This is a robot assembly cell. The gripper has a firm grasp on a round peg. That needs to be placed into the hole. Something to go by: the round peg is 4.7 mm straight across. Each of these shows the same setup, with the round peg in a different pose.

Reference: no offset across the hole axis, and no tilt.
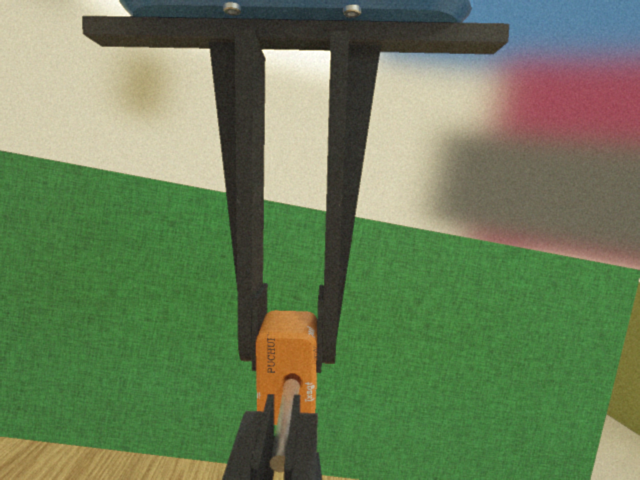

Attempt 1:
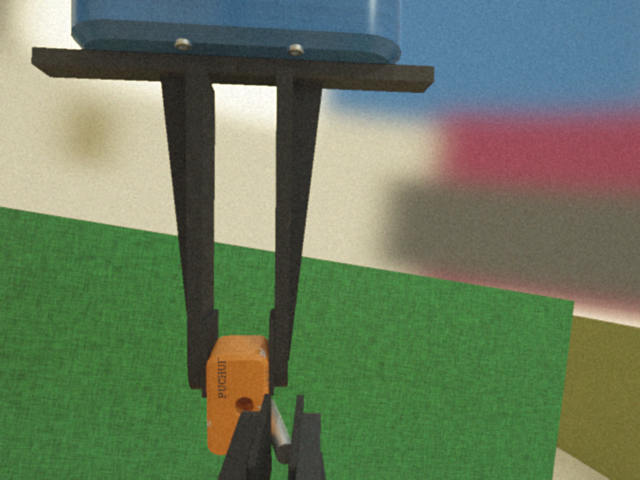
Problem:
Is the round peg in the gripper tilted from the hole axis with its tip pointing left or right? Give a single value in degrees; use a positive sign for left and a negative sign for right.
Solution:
+8

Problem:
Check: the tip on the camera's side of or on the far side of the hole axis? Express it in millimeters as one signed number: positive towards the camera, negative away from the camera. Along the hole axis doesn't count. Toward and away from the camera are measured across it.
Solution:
+1.0
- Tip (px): [268, 406]
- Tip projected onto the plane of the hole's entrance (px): [268, 405]

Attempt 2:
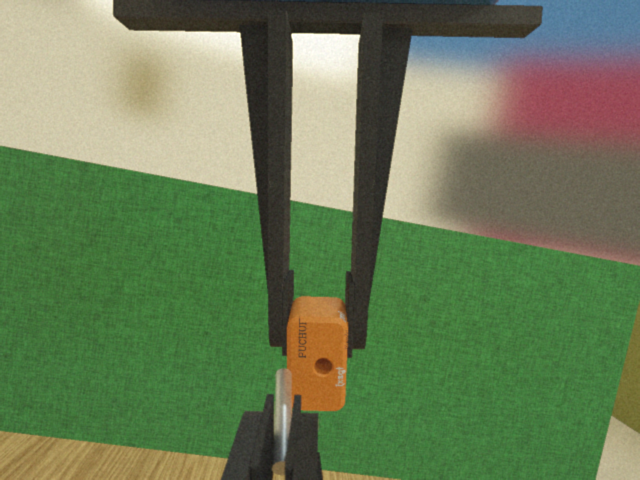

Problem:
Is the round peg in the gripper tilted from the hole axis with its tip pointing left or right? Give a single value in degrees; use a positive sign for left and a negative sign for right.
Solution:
+6

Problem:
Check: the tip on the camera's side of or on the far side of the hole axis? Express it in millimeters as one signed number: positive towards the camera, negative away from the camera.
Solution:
-2.1
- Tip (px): [283, 374]
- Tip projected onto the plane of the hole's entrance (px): [284, 369]

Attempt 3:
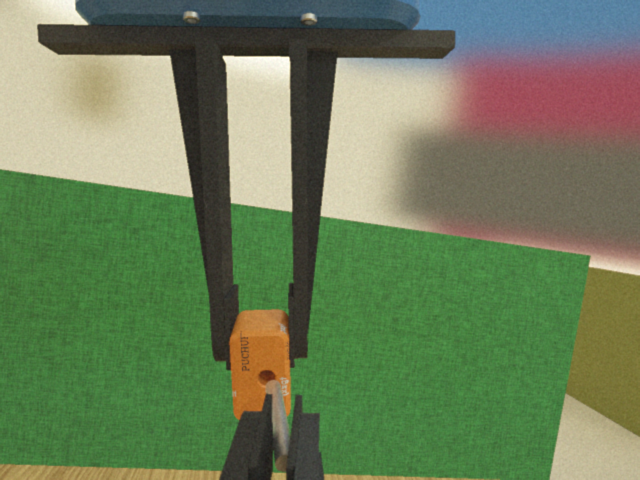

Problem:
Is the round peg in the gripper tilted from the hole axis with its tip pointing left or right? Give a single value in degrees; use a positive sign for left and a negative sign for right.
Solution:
+8

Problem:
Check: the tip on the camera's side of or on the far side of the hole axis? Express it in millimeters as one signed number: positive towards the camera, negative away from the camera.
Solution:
+1.3
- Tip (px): [273, 387]
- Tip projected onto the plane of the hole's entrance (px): [273, 375]

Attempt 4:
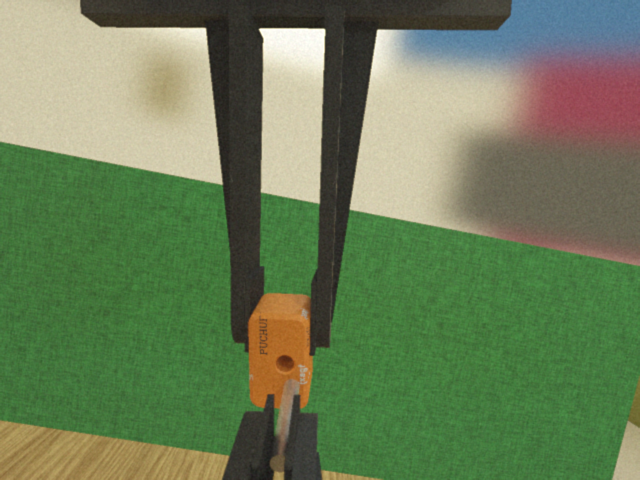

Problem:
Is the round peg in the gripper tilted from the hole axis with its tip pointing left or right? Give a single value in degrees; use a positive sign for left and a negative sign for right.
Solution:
+2

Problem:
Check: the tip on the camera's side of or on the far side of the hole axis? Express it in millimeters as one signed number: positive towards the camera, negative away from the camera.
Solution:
-5.7
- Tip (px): [291, 386]
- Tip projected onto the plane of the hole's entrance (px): [292, 383]

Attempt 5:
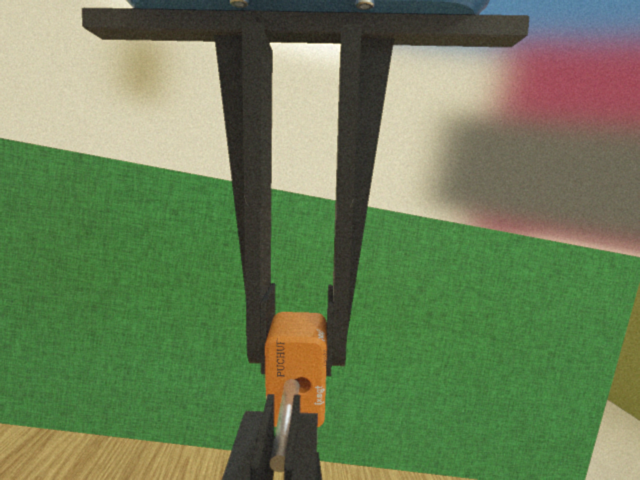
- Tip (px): [291, 386]
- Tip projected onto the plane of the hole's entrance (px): [291, 385]

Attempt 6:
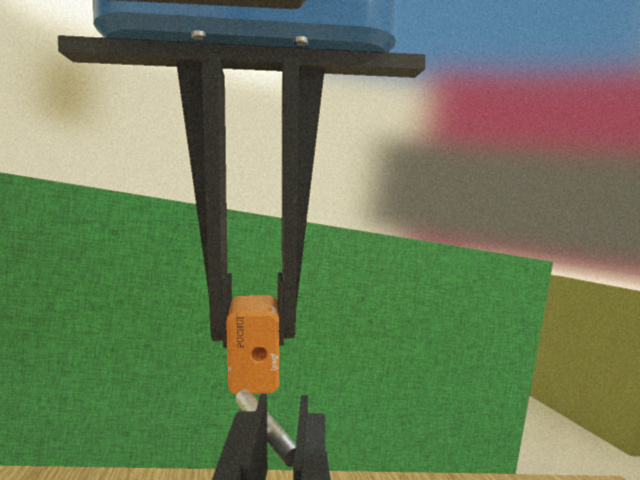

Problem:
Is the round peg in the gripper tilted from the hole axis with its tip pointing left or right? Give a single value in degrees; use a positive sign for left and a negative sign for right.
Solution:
+25
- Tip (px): [243, 397]
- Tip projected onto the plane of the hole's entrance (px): [247, 355]

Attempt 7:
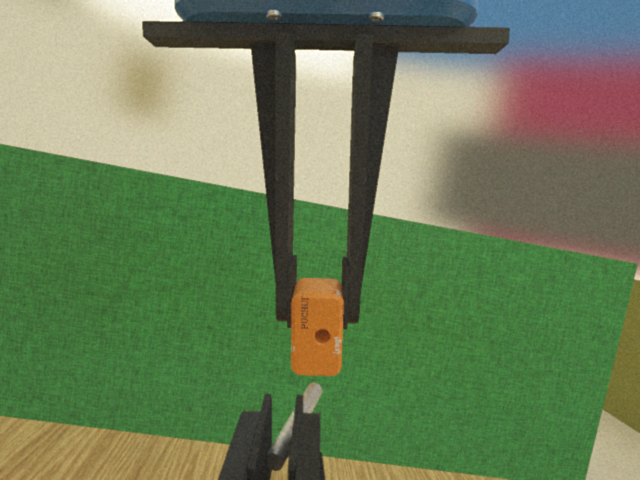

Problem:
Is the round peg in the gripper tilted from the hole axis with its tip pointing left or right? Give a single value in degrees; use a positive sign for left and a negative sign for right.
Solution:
-16

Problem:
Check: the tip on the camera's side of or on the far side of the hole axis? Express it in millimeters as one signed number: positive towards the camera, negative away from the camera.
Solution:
-5.0
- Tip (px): [314, 389]
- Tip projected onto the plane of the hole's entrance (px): [317, 349]
